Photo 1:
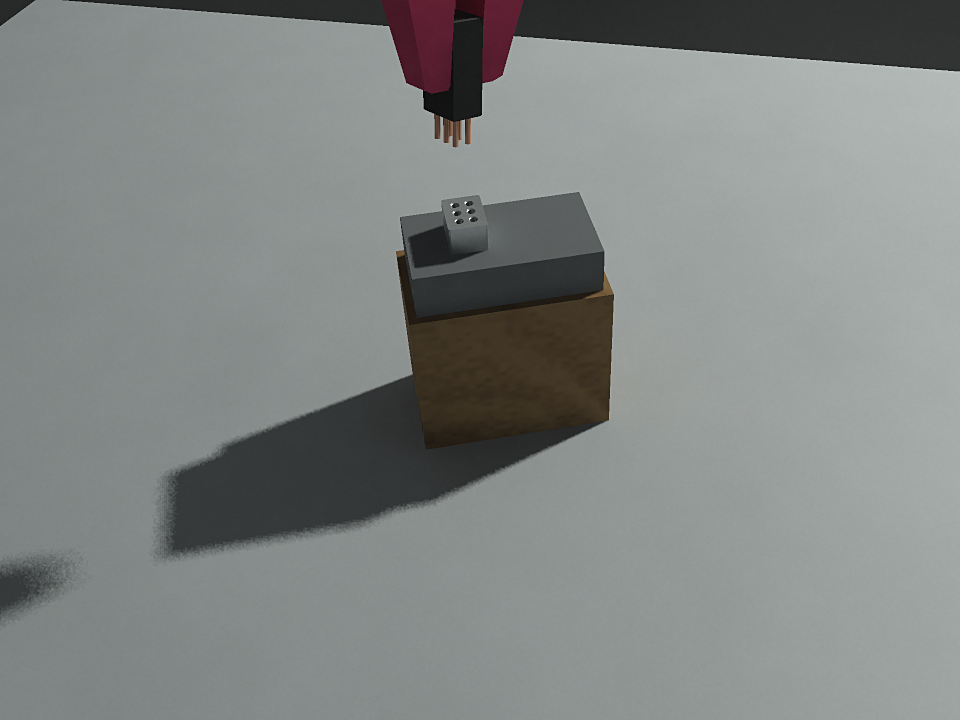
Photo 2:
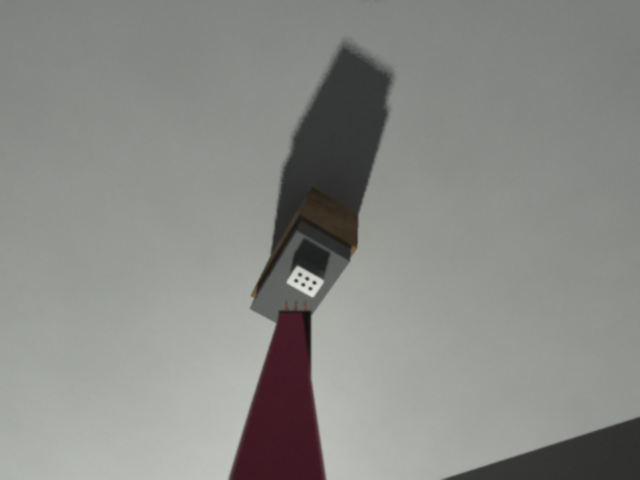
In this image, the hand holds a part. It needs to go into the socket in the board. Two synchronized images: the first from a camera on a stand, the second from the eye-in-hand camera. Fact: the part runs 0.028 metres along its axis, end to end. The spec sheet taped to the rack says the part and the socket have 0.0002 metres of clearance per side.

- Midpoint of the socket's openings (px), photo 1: (464, 212)
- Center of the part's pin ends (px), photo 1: (452, 140)
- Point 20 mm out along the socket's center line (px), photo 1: (458, 140)
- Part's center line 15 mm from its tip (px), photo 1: (452, 75)
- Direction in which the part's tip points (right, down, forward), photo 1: [-0.01, 0.86, 0.51]
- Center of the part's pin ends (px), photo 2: (295, 305)
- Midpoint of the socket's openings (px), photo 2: (305, 281)
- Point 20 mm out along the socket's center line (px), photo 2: (298, 308)
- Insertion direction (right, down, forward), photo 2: [0.10, -0.40, 0.91]
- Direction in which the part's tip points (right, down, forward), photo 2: [-0.02, -0.57, 0.82]
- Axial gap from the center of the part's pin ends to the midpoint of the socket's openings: 21.2 mm
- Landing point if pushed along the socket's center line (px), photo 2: (303, 277)
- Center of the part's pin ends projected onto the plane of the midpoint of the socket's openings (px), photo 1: (458, 216)
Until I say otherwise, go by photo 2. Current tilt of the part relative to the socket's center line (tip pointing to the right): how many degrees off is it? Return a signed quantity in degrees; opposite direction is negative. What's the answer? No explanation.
-10
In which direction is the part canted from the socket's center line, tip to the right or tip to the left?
Left
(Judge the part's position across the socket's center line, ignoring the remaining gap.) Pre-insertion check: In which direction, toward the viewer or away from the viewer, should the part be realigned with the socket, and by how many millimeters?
Away from the viewer, 1.9 mm
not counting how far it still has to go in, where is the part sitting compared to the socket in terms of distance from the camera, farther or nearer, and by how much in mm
nearer, 1.9 mm
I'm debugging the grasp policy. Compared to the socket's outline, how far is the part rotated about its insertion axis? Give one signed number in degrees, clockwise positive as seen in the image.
-29°
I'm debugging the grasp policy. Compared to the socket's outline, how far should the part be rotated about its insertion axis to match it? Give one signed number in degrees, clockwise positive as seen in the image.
29°
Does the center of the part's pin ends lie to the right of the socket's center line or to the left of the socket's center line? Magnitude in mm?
Left, 1.1 mm
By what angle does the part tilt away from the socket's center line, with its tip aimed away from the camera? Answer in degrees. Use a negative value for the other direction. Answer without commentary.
-9
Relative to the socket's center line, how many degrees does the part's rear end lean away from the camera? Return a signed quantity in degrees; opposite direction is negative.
9
